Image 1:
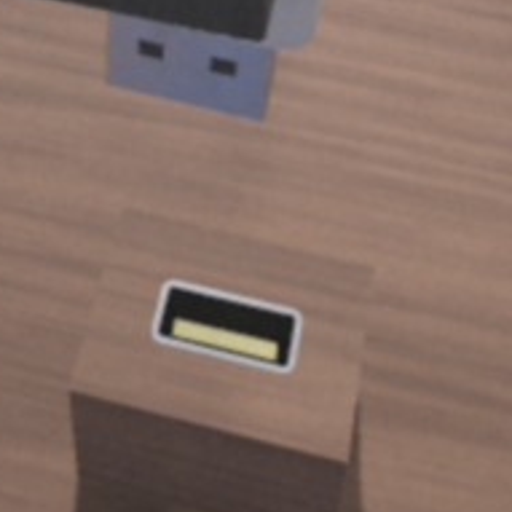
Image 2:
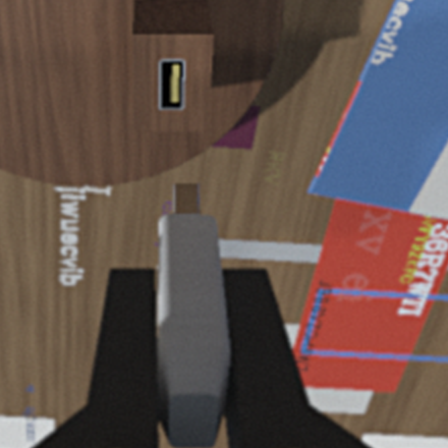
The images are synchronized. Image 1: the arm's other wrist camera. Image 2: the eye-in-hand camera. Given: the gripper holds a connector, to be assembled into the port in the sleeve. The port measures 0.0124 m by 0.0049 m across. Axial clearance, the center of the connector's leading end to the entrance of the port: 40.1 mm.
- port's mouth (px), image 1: (227, 325)
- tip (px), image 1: (190, 79)
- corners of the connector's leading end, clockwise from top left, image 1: (121, 36), (275, 72), (263, 124), (104, 86)
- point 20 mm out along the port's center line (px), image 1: (234, 214)
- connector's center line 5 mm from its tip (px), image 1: (194, 38)
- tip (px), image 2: (185, 208)
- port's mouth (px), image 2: (171, 85)
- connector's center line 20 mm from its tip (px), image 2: (187, 284)
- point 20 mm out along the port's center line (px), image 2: (174, 132)
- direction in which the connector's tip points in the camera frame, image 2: [0.03, -0.53, 0.85]
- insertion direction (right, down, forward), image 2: [0.01, -0.56, 0.83]
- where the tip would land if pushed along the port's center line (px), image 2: (177, 99)
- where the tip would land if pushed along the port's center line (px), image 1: (185, 330)
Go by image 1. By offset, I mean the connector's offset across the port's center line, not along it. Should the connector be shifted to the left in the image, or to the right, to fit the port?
It should be shifted to the right.
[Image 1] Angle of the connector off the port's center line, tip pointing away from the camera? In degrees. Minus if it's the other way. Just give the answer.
-1
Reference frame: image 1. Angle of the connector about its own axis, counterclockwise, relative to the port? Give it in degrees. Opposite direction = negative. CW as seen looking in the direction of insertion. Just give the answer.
0
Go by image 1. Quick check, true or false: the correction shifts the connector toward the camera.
False
